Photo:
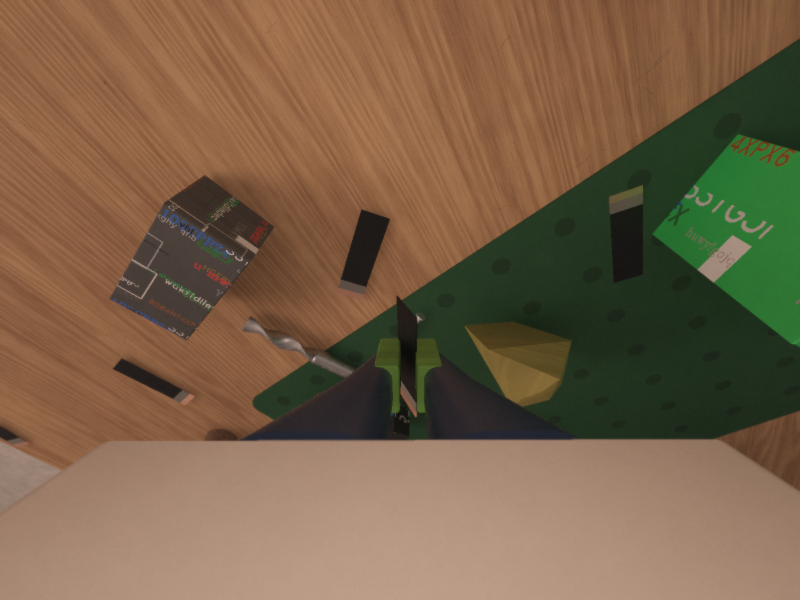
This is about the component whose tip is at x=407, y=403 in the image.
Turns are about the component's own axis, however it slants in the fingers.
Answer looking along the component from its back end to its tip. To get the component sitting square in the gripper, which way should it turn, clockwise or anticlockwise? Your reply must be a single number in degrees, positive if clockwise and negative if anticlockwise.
27
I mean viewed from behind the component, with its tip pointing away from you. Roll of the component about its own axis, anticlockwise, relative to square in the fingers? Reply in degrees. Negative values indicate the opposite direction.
27
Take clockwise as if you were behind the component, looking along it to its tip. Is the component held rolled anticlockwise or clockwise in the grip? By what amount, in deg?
27° anticlockwise
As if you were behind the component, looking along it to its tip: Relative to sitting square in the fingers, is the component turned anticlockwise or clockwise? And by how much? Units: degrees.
27° anticlockwise
